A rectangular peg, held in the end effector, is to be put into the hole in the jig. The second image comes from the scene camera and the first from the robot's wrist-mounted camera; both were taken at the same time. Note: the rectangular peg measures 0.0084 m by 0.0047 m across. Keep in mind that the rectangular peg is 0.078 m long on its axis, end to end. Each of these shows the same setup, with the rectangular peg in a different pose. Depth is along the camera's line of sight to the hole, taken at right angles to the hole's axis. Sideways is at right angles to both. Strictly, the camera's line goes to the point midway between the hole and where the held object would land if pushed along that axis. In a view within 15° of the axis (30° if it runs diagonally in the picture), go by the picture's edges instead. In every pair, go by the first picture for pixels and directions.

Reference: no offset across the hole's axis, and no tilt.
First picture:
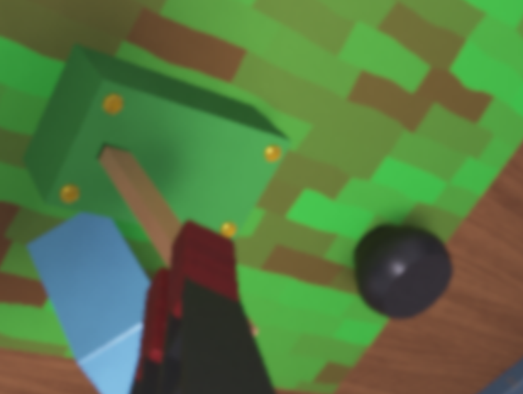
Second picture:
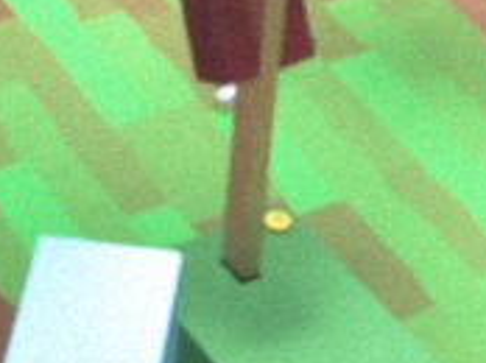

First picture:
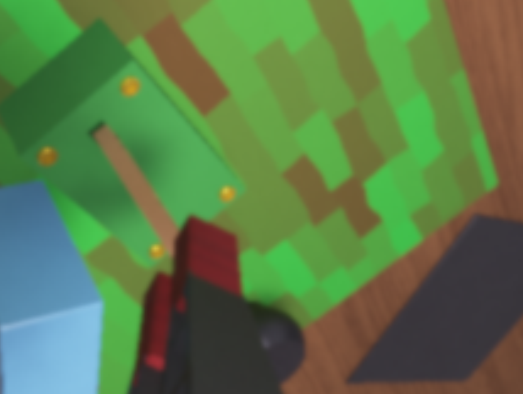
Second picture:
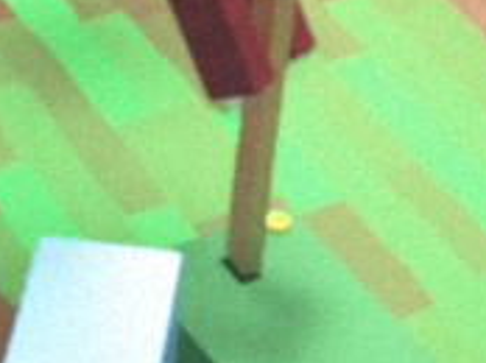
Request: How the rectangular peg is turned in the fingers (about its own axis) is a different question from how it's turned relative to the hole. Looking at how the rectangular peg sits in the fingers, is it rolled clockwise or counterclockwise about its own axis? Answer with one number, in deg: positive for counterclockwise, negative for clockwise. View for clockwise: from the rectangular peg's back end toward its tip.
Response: -30
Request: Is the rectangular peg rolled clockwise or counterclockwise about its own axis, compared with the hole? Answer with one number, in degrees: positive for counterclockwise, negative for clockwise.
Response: -4
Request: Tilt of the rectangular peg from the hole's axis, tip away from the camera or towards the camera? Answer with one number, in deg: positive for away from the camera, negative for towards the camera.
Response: -2
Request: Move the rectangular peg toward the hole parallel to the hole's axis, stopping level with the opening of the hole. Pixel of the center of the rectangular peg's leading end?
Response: [104, 134]

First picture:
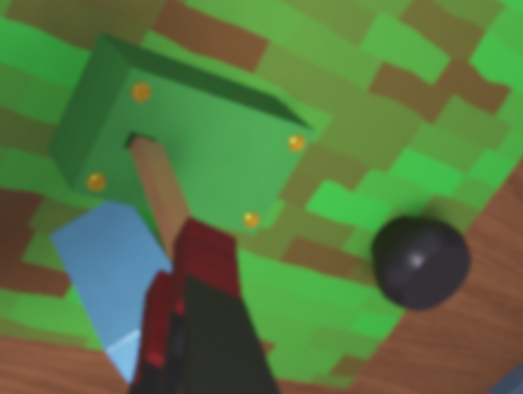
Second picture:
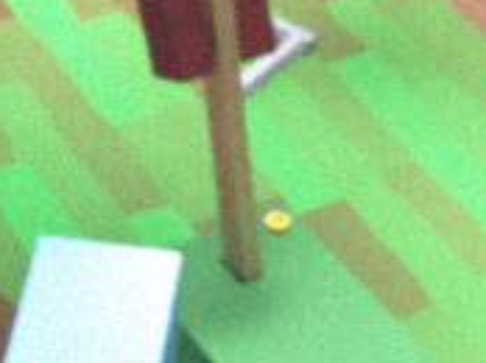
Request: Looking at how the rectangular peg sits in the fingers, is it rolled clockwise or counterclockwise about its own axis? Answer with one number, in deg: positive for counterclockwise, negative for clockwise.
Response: -1
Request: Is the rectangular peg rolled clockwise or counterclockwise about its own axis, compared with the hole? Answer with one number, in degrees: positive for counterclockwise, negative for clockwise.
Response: -1
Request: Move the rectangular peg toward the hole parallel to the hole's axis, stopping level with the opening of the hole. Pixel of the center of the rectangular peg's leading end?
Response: [144, 144]

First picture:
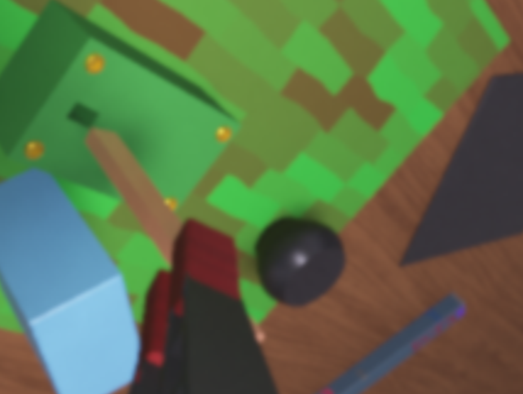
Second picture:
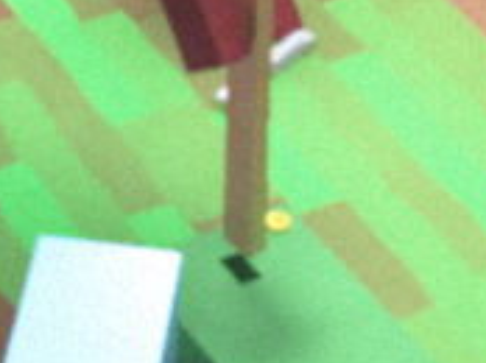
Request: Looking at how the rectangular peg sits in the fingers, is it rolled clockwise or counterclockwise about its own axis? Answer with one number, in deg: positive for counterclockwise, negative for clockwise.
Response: 0
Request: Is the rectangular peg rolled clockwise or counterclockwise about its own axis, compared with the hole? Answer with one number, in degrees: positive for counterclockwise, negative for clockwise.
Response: +11
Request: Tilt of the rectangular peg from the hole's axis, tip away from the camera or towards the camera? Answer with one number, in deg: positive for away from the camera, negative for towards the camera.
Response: -1
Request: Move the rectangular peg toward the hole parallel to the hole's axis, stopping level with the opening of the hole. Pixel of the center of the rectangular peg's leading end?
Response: [86, 120]

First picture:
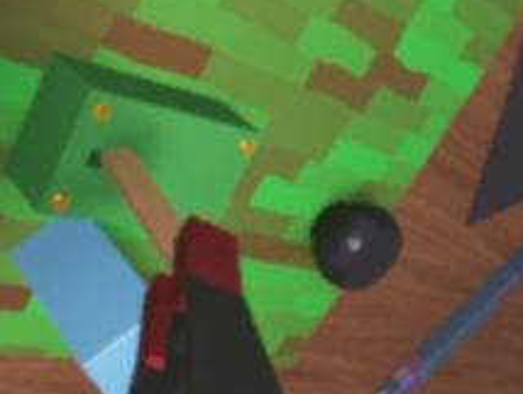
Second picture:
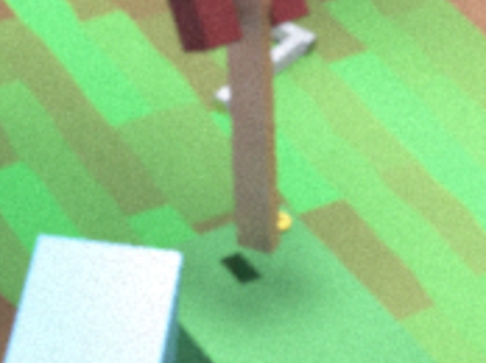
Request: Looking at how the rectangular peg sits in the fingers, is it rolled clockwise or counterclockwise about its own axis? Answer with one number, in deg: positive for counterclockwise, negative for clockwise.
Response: +29
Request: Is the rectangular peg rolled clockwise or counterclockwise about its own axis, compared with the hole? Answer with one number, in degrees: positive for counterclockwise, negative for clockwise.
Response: +29
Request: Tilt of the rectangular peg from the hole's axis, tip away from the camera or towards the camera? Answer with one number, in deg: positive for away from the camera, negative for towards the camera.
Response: +6
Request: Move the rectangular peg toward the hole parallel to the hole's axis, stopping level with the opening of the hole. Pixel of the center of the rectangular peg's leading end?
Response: [107, 147]

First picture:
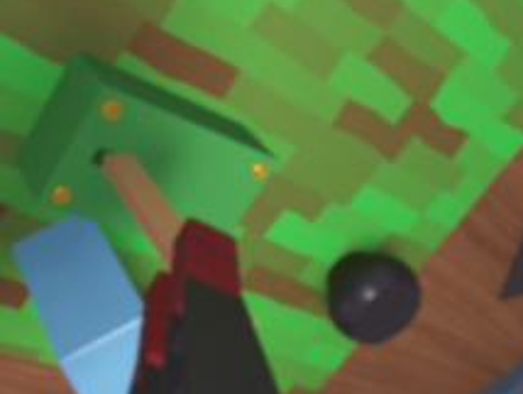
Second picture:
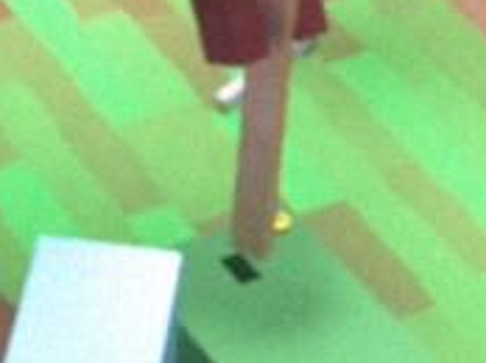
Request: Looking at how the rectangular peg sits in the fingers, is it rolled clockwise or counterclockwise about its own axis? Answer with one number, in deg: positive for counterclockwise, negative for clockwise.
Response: +18
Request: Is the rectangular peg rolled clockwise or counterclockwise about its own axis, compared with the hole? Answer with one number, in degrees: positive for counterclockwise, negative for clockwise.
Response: +23
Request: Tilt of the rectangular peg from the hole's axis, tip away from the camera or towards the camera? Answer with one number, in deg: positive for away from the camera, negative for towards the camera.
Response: +2
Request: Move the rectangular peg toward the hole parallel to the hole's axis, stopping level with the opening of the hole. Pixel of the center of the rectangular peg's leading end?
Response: [111, 153]
